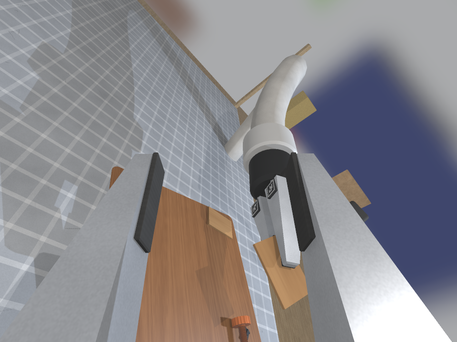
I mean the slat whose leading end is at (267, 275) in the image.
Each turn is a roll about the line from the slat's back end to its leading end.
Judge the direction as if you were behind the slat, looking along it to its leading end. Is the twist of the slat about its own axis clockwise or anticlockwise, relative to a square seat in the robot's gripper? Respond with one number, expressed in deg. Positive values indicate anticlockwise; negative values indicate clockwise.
+7.9
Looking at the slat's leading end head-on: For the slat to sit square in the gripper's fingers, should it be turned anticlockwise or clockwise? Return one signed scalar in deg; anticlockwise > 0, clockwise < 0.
+7.9
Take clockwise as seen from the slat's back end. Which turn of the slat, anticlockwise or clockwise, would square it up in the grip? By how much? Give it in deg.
7.9° clockwise
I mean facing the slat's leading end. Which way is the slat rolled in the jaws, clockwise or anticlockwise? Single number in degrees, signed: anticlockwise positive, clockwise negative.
-7.9
